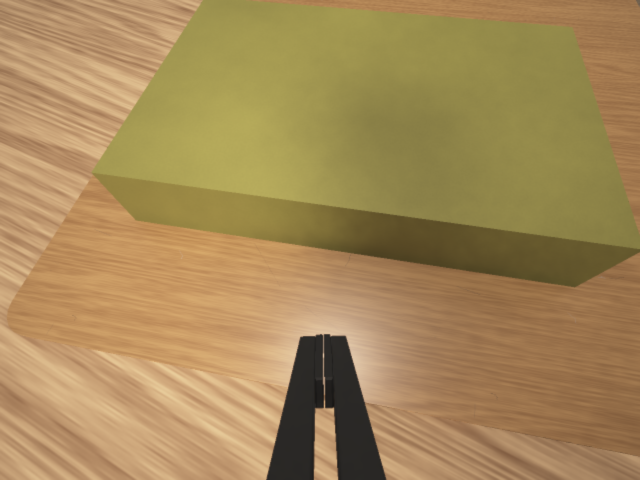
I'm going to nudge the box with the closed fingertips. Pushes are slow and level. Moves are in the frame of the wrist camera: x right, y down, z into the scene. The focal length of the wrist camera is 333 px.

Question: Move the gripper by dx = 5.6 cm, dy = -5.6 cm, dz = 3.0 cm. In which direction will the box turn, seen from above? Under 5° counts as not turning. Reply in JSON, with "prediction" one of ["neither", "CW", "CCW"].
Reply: {"prediction": "CCW"}
